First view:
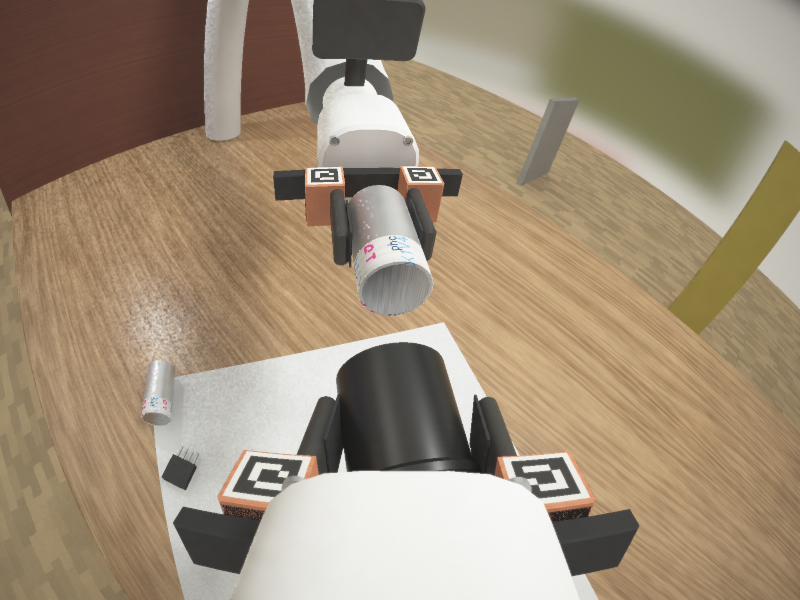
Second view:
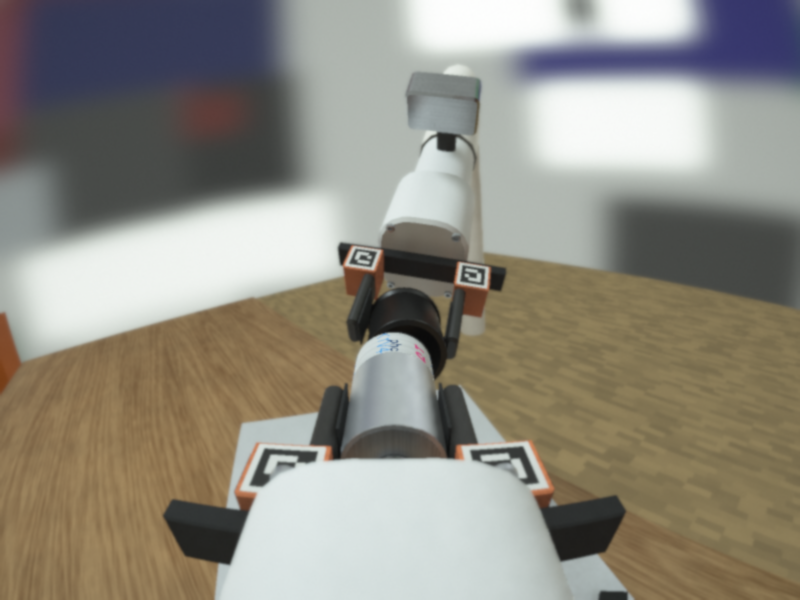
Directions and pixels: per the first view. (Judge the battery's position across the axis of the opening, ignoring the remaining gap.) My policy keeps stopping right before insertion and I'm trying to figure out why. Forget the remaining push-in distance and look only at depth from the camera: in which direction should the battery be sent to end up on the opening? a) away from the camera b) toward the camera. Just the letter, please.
a

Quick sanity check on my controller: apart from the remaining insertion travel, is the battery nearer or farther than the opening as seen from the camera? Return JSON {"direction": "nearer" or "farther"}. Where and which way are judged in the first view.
{"direction": "nearer"}

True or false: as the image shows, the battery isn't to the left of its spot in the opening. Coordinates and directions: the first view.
True
